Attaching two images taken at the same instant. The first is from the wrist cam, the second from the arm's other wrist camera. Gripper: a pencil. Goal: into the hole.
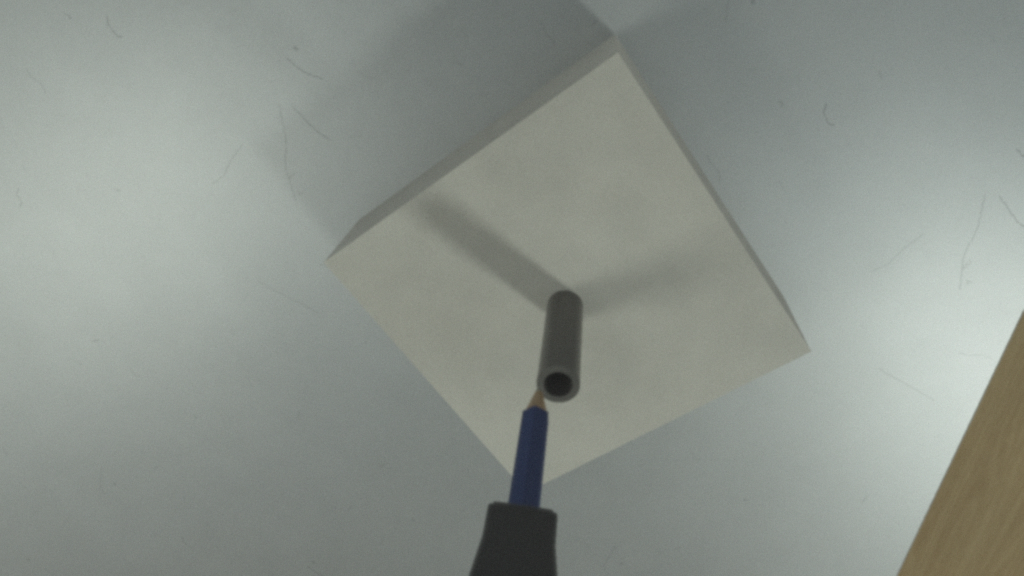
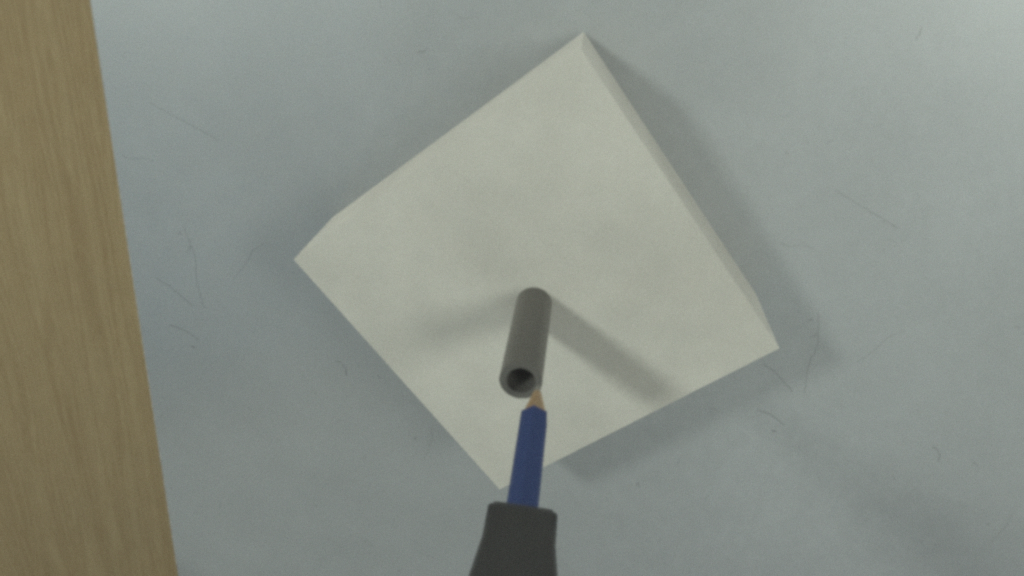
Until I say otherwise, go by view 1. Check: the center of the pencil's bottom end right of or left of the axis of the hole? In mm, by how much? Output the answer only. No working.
Left, 5.2 mm
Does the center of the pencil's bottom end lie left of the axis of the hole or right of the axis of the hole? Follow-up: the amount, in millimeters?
Left, 5.2 mm
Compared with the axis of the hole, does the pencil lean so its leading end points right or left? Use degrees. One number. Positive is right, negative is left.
0
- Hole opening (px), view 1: (558, 384)
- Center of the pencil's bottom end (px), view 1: (539, 386)
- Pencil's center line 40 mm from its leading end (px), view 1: (527, 482)
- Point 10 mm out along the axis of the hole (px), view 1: (556, 405)
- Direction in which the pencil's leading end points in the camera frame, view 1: [0.11, -0.44, 0.89]
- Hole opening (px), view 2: (520, 380)
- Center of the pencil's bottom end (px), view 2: (538, 386)
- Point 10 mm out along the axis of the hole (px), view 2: (517, 400)
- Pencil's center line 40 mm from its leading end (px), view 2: (525, 482)
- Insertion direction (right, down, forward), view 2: [0.11, -0.44, 0.89]
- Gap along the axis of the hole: 2.0 mm
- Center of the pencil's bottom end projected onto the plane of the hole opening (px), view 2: (538, 382)
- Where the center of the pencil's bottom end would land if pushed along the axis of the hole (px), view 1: (540, 382)
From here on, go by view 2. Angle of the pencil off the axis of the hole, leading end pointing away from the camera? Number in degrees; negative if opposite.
0
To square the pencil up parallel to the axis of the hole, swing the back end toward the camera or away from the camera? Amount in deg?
0°
